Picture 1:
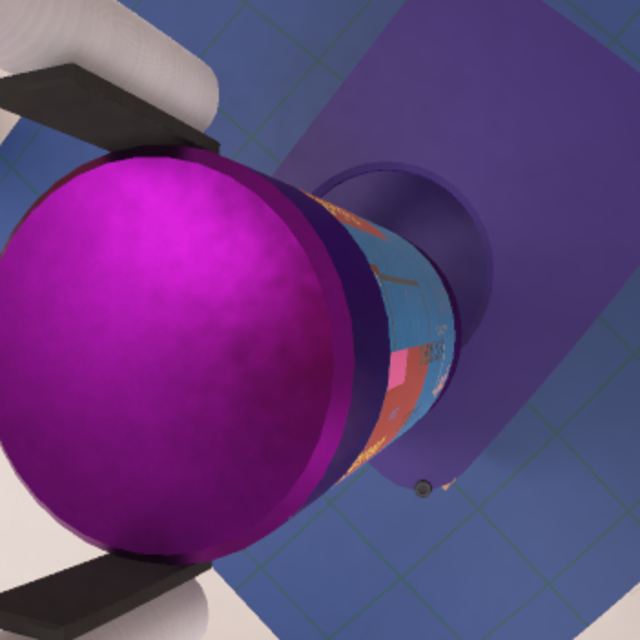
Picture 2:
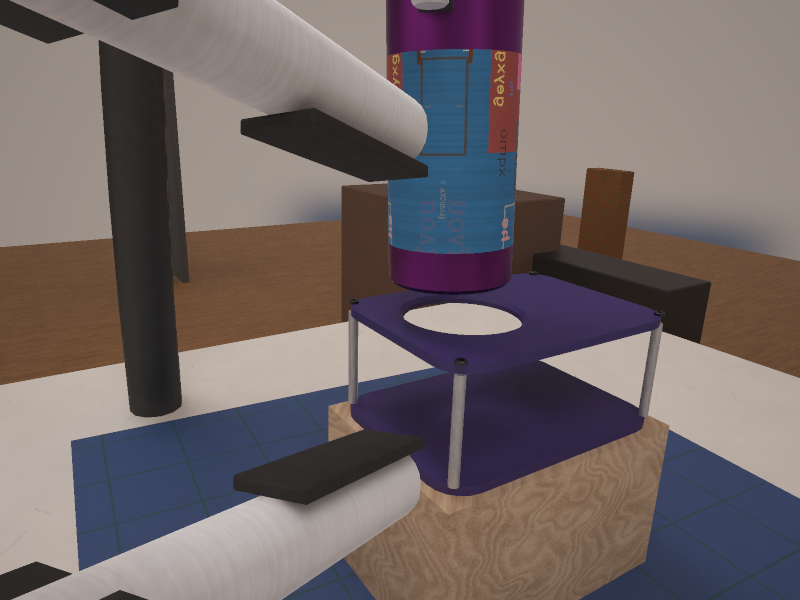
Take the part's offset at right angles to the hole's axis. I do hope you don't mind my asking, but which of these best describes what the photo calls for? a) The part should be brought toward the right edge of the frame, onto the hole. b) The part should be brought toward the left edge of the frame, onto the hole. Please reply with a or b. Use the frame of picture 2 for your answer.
a

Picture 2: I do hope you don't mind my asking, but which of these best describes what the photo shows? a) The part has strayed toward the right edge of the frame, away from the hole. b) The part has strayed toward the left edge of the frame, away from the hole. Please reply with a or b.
b

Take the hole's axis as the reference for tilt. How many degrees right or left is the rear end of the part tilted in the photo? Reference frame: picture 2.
2° left.

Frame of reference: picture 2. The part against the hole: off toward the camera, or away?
toward the camera

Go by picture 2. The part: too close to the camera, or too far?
Too close

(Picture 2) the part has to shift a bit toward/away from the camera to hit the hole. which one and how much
away, 16 mm
